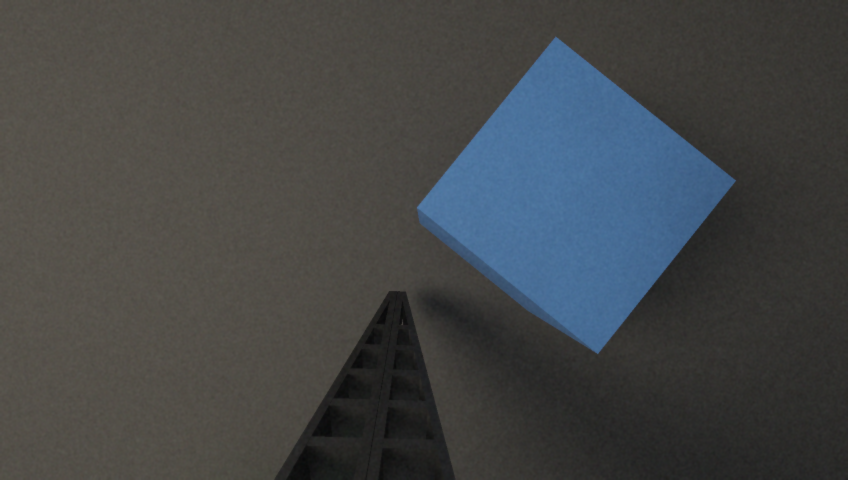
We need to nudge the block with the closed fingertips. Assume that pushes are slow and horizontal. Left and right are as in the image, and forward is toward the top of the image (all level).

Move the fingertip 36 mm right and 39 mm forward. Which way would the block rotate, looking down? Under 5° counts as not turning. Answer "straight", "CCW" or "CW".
CW
